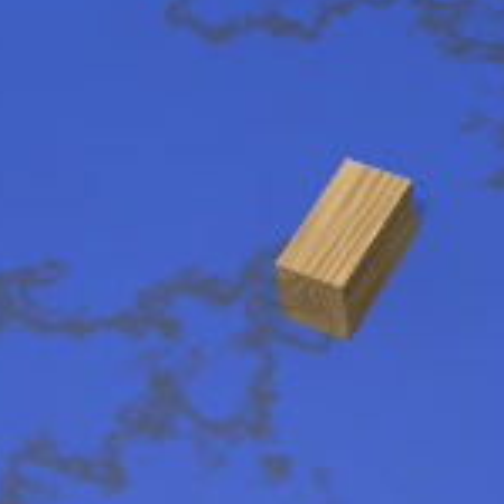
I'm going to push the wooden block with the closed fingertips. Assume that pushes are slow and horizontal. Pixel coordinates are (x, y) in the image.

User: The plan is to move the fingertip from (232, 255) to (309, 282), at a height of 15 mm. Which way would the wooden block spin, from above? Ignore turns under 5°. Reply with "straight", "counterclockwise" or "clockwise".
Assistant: counterclockwise
